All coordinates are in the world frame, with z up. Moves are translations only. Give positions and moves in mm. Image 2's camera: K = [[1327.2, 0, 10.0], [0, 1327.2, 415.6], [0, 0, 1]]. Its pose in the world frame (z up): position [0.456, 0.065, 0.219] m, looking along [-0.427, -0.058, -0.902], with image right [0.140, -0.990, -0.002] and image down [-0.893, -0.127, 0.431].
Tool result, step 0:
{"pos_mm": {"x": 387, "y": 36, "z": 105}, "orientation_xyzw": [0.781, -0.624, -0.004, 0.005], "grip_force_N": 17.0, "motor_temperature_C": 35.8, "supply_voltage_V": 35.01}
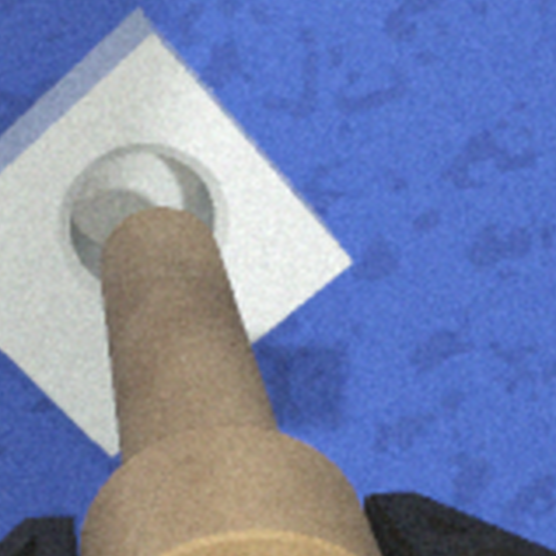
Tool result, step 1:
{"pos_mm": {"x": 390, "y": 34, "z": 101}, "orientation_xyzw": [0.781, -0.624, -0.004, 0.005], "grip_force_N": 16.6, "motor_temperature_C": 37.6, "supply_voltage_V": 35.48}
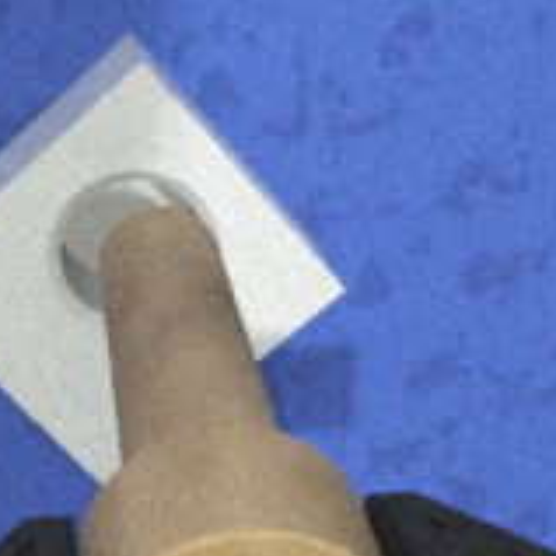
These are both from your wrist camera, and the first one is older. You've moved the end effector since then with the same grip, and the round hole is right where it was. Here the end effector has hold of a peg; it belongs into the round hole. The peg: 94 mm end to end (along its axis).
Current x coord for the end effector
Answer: 390 mm

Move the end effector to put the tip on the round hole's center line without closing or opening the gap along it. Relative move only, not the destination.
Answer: {"x": -1, "y": 3, "z": 0}

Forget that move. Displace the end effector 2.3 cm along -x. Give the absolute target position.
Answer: {"x": 367, "y": 34, "z": 101}

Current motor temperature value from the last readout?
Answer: 37.6 C
